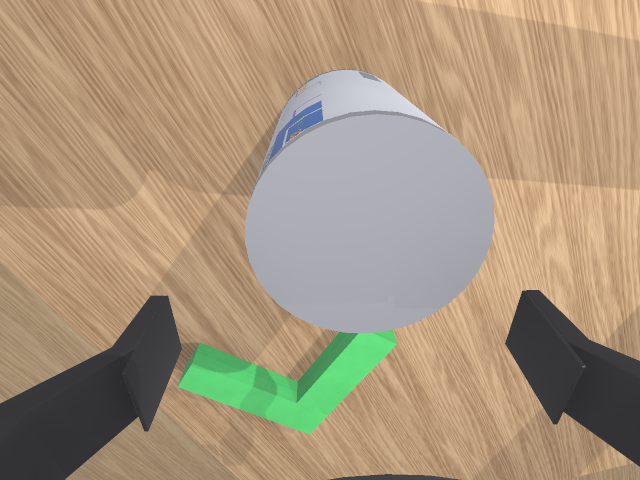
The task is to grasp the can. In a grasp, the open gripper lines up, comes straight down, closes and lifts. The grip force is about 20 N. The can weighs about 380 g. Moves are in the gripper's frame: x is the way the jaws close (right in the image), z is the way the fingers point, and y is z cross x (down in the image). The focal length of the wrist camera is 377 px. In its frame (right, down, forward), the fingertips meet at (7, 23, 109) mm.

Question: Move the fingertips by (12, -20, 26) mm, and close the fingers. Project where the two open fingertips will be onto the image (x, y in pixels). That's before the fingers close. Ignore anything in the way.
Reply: (225, 220) and (528, 216)

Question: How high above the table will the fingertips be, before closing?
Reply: 99 mm

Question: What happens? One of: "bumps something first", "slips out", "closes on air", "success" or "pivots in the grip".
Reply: success

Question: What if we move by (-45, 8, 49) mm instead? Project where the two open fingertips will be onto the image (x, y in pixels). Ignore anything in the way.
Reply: (107, 257) and (345, 254)

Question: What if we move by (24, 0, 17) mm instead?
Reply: (265, 285) and (560, 281)
